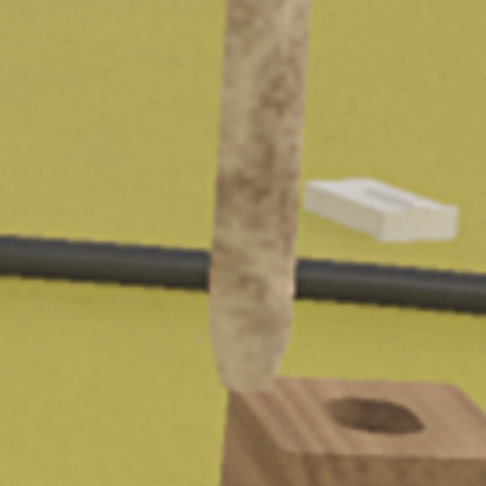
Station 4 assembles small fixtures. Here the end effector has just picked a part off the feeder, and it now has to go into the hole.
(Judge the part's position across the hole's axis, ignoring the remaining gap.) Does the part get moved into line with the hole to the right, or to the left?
right

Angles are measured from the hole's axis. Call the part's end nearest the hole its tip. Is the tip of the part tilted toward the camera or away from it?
toward

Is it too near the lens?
Yes

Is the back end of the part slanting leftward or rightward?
It slants leftward.

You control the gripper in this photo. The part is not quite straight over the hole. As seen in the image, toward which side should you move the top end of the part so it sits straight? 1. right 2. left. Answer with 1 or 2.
1

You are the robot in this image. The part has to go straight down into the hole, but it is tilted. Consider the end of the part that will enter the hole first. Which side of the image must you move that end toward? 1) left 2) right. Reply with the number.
1
